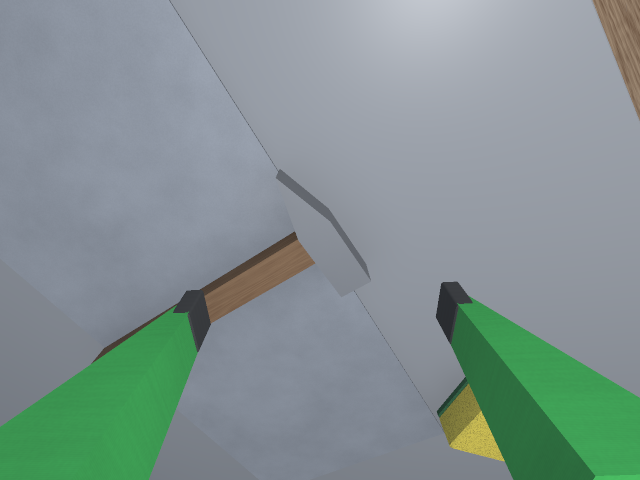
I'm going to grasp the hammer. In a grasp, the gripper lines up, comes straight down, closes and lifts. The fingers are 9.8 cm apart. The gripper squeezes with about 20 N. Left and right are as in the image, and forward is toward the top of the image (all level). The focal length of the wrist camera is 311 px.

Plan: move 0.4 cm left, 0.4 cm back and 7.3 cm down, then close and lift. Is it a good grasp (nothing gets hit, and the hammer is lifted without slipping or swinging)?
Yes.
